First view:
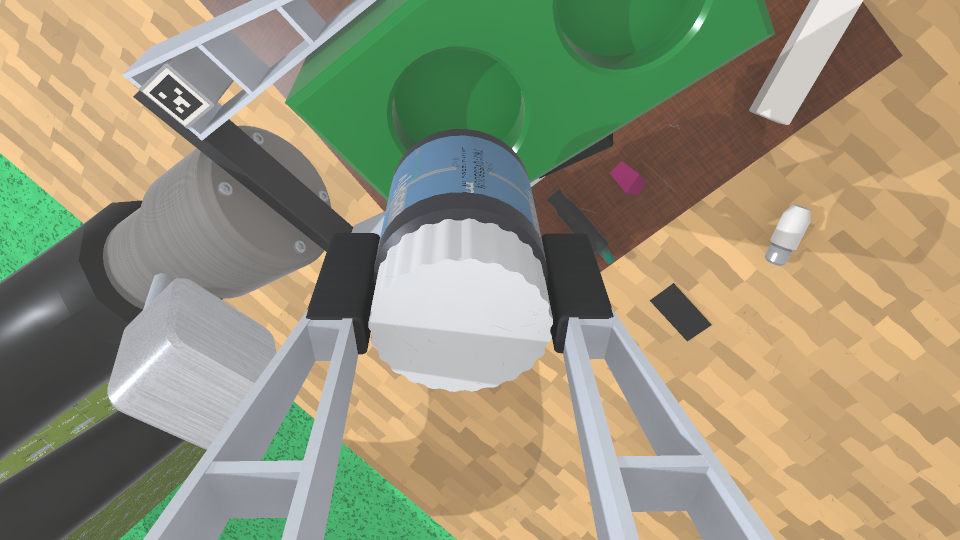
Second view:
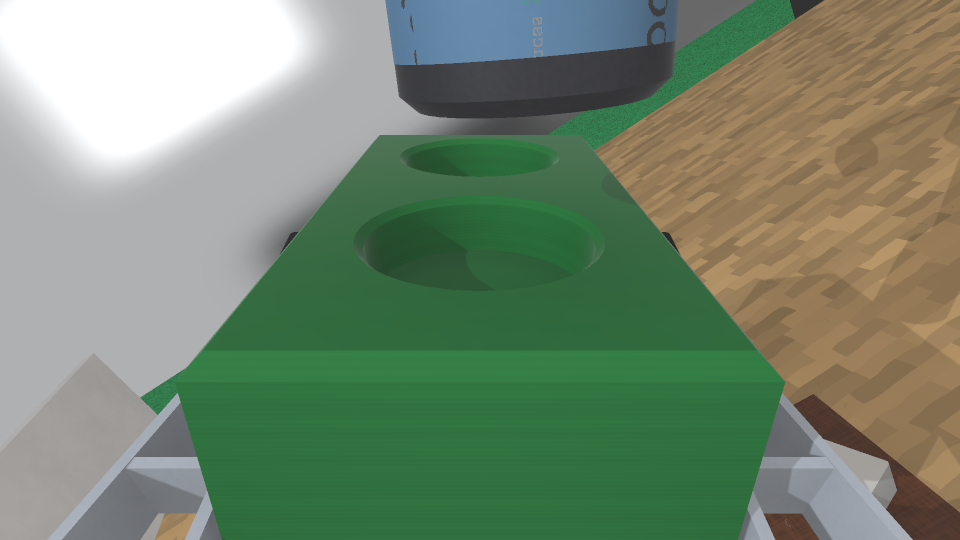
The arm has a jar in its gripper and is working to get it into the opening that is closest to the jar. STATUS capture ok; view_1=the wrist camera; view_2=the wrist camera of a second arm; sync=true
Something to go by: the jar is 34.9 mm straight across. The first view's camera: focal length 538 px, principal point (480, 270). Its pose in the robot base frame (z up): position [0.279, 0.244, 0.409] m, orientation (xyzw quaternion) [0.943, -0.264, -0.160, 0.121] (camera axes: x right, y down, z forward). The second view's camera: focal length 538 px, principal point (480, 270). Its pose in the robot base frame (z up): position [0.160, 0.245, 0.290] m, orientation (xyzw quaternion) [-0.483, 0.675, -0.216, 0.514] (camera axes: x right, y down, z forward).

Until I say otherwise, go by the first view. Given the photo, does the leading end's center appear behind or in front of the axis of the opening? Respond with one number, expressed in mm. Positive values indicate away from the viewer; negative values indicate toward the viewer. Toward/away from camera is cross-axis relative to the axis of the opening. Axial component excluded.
8.9

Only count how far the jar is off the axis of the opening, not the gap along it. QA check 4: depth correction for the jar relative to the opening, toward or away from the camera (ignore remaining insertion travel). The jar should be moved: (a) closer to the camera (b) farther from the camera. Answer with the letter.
a

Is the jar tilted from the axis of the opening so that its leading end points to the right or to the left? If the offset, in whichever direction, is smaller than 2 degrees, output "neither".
neither

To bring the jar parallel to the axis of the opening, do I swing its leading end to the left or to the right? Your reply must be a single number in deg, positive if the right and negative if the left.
-1.3

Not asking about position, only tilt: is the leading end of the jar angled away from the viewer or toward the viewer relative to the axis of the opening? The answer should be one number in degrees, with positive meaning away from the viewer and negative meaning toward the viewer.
4.8

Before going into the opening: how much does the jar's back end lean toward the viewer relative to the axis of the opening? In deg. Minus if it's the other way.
4.8

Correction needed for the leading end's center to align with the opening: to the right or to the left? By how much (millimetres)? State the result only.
Right, 0.4 mm
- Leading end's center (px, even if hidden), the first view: (461, 190)
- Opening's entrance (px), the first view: (459, 118)
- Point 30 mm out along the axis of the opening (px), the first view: (462, 179)
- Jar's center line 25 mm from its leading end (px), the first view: (461, 247)
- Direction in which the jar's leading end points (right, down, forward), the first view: [-0.03, -0.61, 0.79]
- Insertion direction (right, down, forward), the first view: [-0.05, -0.68, 0.73]
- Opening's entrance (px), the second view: (479, 233)
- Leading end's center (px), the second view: (532, 98)
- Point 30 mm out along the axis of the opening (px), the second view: (479, 25)
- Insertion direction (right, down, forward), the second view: [0.00, 0.90, 0.43]
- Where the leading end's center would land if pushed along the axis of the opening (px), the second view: (526, 246)
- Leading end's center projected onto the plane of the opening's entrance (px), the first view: (459, 147)
